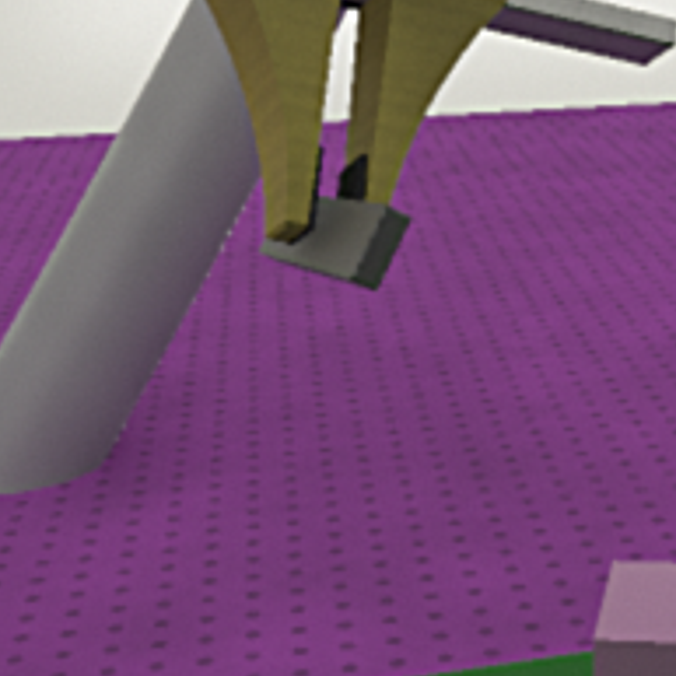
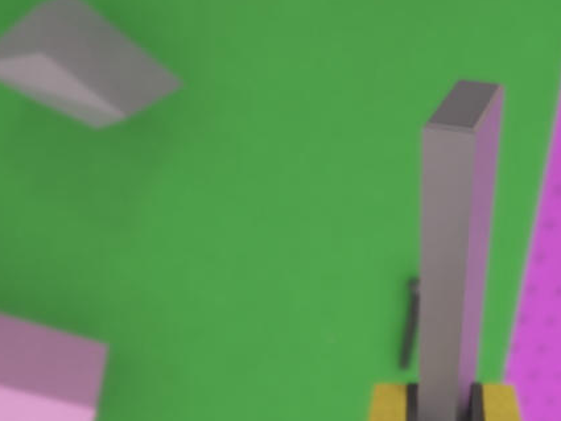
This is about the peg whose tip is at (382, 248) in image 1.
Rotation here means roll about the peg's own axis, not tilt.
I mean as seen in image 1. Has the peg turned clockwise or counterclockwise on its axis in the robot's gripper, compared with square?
Clockwise
